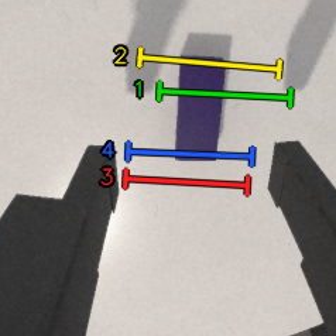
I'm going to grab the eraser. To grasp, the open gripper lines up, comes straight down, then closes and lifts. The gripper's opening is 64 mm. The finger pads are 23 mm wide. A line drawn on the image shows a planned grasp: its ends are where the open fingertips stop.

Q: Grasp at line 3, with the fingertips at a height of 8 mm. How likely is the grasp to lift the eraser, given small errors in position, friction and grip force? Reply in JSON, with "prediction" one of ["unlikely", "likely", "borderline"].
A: {"prediction": "unlikely"}
